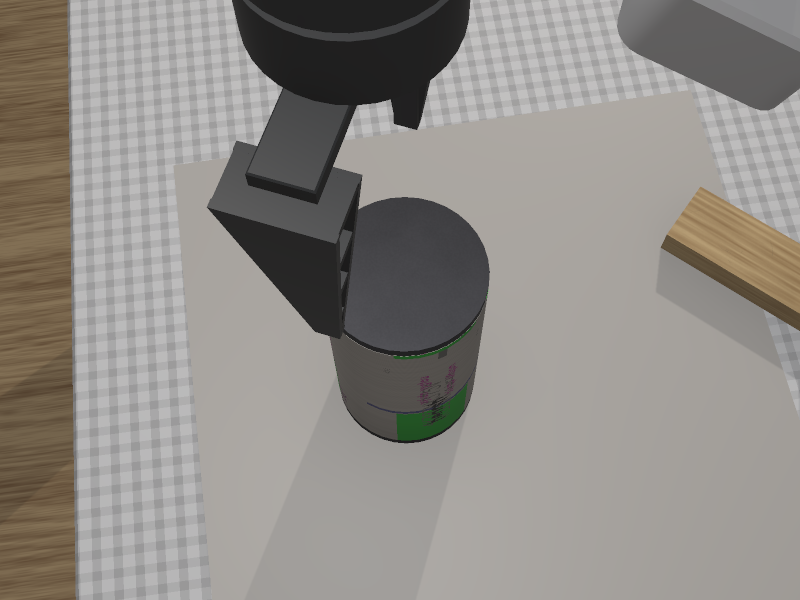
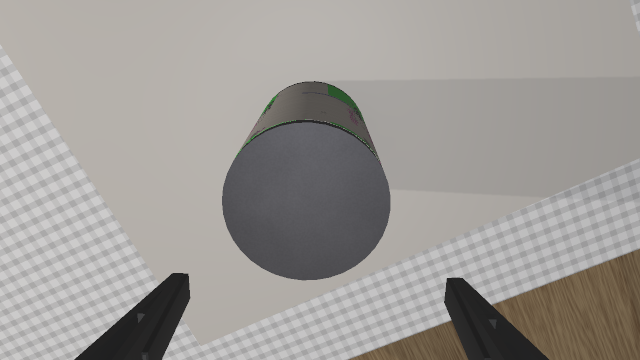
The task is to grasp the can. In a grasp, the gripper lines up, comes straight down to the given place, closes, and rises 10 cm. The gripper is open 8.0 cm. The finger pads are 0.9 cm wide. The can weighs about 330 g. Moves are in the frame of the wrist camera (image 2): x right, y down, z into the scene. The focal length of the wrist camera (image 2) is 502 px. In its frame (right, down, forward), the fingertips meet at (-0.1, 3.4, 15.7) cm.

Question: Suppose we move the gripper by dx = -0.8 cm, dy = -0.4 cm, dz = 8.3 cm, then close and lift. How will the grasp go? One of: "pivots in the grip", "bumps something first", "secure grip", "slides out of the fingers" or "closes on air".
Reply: slides out of the fingers

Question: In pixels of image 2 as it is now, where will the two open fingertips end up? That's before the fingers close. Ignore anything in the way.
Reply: (217, 239) and (384, 242)
